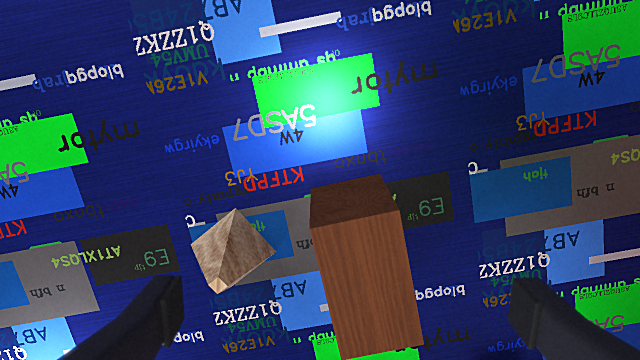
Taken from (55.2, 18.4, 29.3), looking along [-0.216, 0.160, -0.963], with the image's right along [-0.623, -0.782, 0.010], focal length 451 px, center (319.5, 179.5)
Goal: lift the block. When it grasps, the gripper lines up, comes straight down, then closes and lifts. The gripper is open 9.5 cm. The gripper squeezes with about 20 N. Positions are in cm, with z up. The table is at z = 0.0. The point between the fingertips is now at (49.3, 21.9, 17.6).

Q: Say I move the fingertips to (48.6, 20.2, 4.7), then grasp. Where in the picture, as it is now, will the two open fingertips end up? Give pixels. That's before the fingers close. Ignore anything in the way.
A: (278, 170) and (446, 172)

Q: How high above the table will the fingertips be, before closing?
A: 4.7 cm

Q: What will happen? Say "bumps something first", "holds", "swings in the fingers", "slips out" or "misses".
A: misses
